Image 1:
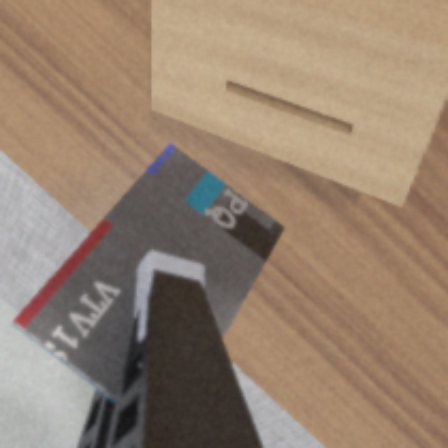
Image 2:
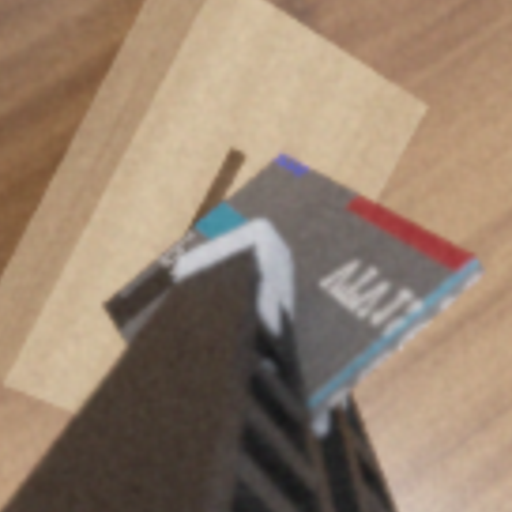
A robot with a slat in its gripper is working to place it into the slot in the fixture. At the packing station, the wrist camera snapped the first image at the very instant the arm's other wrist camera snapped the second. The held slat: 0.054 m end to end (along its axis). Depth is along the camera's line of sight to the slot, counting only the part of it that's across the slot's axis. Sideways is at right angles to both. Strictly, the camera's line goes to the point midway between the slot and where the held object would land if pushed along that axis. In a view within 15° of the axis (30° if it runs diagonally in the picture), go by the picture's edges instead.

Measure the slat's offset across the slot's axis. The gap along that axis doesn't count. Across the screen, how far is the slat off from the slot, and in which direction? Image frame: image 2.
6.6 mm to the left

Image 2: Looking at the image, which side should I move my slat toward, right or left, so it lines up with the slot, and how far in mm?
Right, 6.6 mm

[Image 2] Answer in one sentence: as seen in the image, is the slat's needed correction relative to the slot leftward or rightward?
Its needed correction is rightward.

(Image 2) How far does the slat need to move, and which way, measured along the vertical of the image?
8.0 mm toward the bottom

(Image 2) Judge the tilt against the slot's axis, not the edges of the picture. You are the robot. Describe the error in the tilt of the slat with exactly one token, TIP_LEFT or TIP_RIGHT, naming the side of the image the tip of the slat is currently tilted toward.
TIP_RIGHT

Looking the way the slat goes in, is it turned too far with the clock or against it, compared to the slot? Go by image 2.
With it

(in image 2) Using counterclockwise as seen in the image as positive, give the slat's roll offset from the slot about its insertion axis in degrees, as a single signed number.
-22

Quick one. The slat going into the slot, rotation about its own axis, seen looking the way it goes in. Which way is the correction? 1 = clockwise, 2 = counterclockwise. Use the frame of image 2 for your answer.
2
